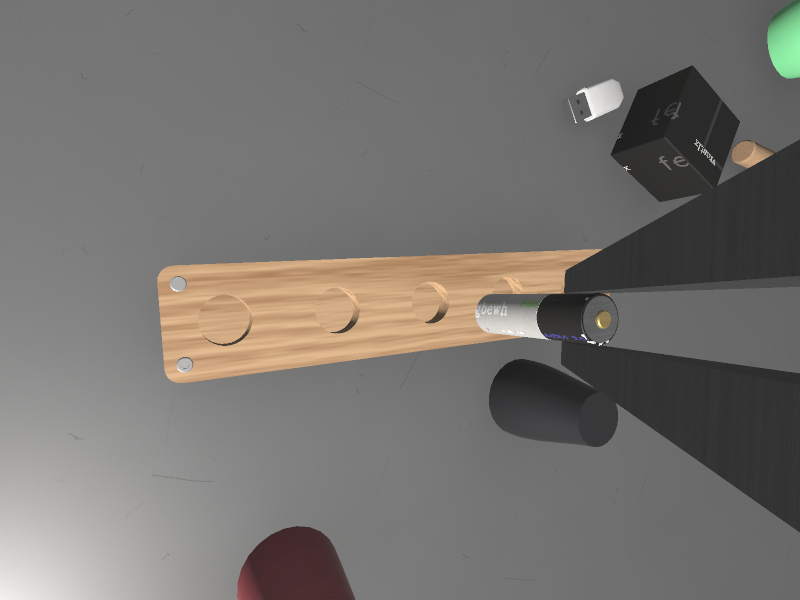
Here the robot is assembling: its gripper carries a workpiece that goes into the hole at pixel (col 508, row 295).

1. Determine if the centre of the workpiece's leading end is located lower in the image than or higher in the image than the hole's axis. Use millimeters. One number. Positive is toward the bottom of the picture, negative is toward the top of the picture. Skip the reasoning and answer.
+7.0
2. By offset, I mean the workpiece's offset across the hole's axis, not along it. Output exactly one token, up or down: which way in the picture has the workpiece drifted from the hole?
down
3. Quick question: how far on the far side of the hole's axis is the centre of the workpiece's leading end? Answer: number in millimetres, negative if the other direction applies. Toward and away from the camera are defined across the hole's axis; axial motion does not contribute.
-16.2
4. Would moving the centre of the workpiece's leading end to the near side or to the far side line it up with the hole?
far side
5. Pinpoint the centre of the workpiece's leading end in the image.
[491, 313]
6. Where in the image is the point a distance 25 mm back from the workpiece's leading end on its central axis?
[537, 315]
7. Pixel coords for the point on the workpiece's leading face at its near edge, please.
[474, 313]
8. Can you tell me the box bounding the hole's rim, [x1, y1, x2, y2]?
[492, 276, 523, 315]
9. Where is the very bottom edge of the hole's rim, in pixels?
[507, 315]
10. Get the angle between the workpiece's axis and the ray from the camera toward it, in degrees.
36.3°
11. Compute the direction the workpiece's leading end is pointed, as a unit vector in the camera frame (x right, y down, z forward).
[-0.43, -0.01, 0.90]
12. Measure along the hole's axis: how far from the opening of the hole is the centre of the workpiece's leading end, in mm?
10.7 mm
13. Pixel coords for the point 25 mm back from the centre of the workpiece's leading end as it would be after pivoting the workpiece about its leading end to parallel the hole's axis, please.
[537, 315]
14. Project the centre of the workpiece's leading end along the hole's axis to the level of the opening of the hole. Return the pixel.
[474, 312]
